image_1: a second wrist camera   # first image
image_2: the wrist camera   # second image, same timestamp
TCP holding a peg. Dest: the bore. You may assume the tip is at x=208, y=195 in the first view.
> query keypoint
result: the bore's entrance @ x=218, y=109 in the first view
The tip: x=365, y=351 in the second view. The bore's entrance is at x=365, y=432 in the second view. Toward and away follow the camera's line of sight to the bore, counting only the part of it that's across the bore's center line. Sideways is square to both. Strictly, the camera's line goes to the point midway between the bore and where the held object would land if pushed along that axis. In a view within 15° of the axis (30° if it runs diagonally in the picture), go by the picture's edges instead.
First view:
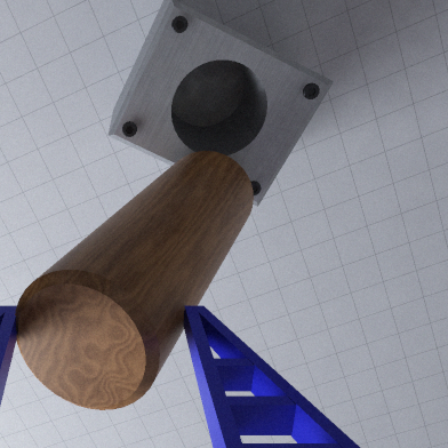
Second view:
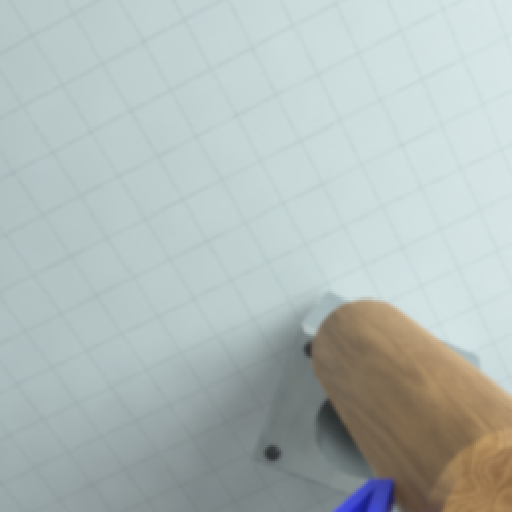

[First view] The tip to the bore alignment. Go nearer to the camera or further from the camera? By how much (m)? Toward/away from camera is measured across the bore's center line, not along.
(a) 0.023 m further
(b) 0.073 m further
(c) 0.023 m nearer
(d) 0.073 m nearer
c

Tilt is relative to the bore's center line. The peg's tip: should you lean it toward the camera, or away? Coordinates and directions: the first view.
toward

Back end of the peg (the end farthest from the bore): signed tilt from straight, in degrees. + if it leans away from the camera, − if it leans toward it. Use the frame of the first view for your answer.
-9.5°

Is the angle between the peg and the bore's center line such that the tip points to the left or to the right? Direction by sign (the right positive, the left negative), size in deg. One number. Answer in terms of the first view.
16.5

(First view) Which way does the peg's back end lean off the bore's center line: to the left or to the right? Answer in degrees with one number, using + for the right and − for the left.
-16.5
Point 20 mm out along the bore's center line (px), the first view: x=226, y=122
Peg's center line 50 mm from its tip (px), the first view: x=164, y=247
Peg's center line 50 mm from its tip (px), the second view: x=417, y=409
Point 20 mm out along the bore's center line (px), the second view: x=358, y=458
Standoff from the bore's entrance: 0.006 m
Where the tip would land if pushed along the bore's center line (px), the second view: x=367, y=345
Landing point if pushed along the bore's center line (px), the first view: x=206, y=189
